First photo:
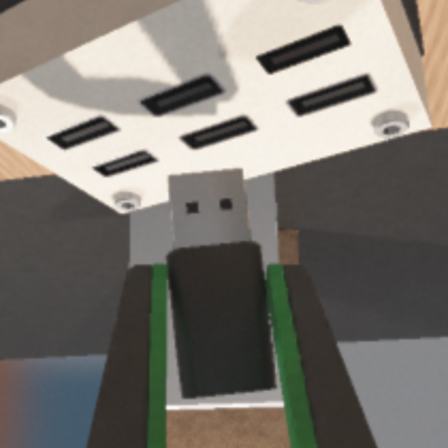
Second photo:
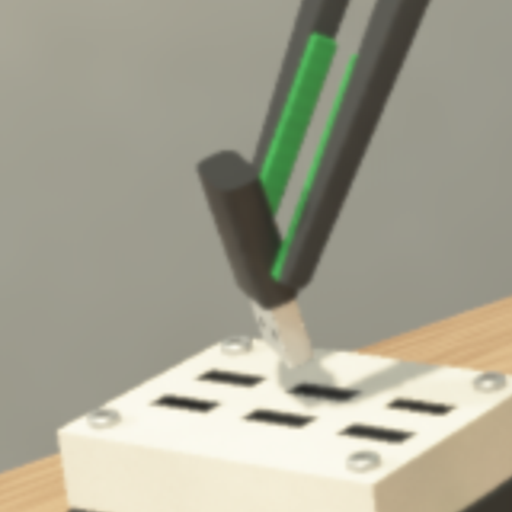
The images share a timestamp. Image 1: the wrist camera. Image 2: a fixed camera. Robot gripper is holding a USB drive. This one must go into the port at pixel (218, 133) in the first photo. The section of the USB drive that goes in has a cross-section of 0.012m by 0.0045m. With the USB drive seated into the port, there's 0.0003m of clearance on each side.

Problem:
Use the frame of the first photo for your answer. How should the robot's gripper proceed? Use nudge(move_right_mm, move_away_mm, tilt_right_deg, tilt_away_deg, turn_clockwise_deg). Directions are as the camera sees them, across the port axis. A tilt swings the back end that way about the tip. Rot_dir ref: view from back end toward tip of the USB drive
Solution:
nudge(2.4, 4.4, -5, -14, -32)
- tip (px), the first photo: (204, 174)
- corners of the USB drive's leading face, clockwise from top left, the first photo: (167, 174), (243, 166), (239, 174), (166, 181)
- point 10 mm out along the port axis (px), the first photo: (219, 185)
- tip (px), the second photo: (290, 350)
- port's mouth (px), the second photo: (279, 418)
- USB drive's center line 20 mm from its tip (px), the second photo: (254, 248)
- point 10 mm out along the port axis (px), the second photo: (272, 361)
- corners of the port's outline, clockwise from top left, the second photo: (239, 419), (258, 408), (319, 417), (300, 428)
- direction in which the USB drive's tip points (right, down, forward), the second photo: [0.26, 0.86, 0.45]
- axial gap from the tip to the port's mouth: 10.1 mm
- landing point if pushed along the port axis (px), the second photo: (297, 407)
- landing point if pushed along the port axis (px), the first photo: (203, 119)
